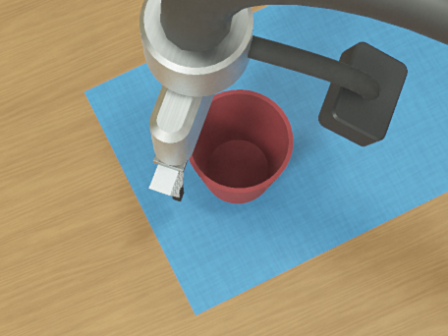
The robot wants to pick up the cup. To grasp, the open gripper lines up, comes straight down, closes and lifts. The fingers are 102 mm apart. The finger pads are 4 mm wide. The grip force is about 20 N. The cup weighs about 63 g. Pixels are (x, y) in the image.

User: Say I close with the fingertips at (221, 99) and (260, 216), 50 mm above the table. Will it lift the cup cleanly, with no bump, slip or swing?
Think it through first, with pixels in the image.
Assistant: Way in: clear.
The fingers overlap it by 30 mm from their tips.
Width at the pads: 81 mm
Once gripped, the pads press on it head-on.
Weight: about 63 g
Center of mass: (238, 157), 0 mm horizontally from the middle of where it's gripped
The pads can hold that.
Answer: Yes
